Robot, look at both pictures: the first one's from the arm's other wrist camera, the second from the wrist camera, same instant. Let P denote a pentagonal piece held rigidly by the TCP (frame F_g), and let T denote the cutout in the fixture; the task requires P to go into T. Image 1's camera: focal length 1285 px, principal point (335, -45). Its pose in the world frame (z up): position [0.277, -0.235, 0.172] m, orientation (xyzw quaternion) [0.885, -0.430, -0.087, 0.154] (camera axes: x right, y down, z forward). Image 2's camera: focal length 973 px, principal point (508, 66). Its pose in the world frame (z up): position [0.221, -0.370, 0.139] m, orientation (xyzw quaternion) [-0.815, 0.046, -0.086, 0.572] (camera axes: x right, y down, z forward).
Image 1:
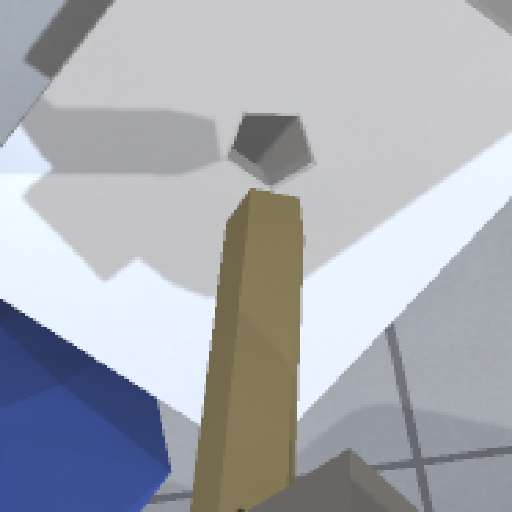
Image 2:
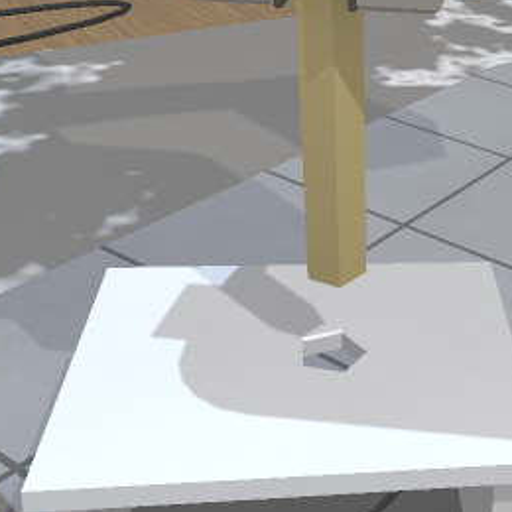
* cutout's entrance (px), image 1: (269, 149)
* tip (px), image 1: (268, 219)
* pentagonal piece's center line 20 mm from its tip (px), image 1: (254, 386)
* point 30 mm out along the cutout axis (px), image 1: (241, 348)
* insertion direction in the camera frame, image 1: [0.02, -0.35, 0.94]
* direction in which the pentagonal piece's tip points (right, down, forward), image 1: [0.00, -0.43, 0.90]
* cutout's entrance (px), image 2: (332, 350)
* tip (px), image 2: (336, 270)
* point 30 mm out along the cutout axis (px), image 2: (339, 131)
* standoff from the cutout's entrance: 0.0119 m
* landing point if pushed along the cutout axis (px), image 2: (333, 353)
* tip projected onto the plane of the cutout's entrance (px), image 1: (276, 152)

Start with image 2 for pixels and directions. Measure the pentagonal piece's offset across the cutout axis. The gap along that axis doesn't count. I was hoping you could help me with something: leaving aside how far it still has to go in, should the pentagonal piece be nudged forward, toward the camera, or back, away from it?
back

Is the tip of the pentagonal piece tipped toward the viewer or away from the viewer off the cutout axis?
away

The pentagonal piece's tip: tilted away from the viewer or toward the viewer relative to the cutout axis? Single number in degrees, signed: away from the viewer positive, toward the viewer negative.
4

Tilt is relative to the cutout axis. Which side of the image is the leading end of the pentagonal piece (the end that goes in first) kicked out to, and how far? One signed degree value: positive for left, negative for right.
-3°

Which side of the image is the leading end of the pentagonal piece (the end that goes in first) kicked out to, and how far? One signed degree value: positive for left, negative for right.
-3°

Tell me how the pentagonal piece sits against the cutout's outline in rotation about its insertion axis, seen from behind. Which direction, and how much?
Clockwise, 12 degrees

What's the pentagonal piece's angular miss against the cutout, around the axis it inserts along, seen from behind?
12 degrees clockwise
